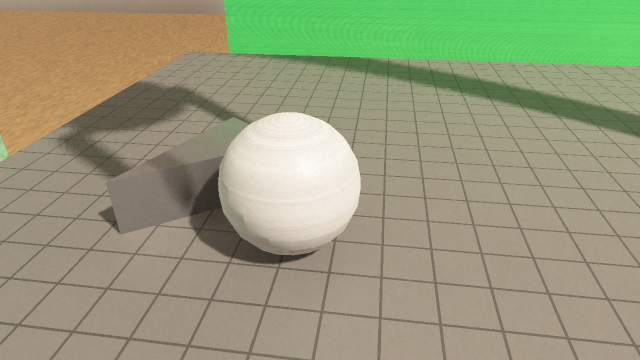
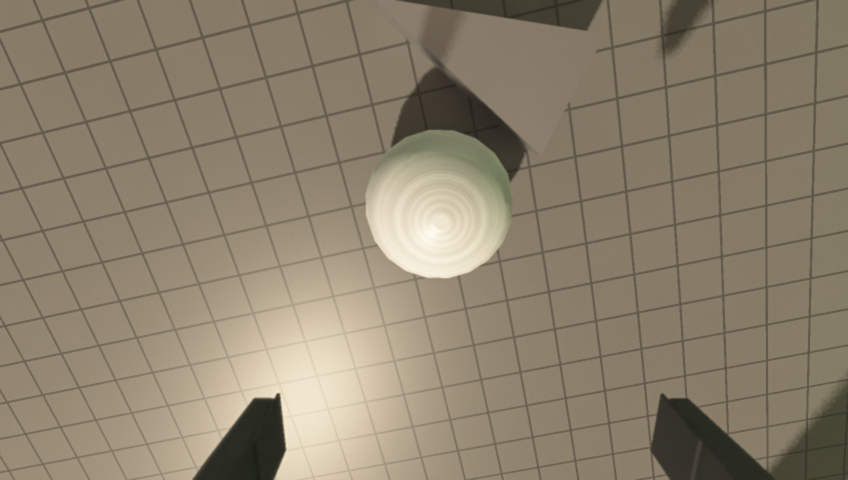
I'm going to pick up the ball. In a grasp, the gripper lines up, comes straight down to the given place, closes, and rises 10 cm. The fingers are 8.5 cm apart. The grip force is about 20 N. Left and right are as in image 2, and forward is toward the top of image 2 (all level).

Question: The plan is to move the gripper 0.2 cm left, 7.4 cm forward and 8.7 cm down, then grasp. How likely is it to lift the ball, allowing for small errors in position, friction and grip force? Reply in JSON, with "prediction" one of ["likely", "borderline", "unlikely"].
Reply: {"prediction": "unlikely"}

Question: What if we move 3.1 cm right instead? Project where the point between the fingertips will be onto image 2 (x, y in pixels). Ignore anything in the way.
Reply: [605, 422]

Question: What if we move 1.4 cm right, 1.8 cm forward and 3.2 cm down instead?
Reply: [508, 293]
